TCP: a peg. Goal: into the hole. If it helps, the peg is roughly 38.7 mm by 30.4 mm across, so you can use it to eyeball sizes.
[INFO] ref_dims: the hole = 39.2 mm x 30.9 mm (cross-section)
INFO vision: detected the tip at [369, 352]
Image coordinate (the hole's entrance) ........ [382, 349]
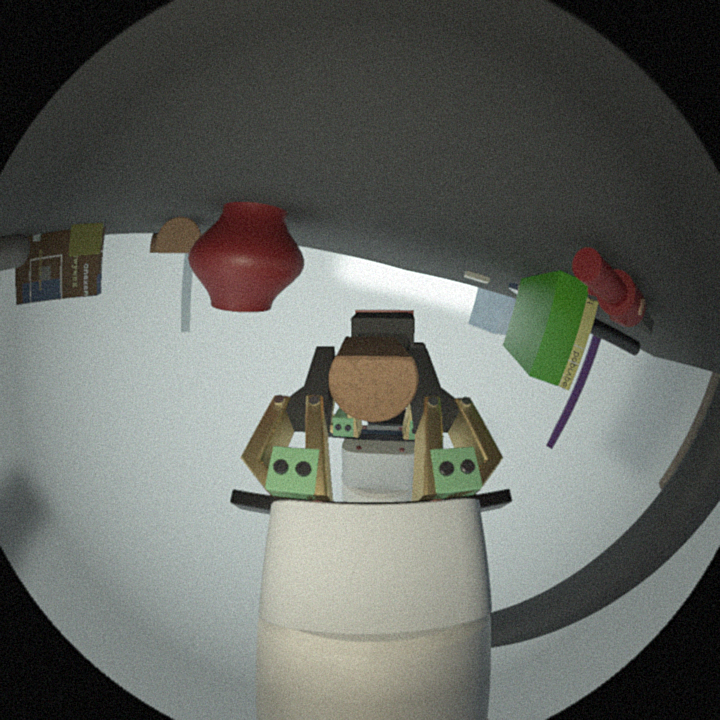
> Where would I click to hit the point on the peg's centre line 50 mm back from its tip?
[372, 374]

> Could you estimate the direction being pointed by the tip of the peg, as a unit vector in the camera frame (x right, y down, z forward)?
[0.01, -0.23, 0.97]

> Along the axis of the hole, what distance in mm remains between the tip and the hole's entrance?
9.0 mm

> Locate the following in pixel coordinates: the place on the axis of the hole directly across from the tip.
[382, 353]

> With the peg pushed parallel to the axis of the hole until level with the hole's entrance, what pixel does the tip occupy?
[370, 349]

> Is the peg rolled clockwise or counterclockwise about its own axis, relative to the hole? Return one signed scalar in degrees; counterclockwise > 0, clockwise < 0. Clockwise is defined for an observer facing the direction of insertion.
-2

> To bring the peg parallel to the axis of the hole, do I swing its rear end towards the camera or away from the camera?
Away

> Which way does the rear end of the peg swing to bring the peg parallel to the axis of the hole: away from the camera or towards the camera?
Away

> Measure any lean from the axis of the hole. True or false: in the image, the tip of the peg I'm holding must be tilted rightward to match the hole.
True

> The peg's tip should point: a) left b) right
b
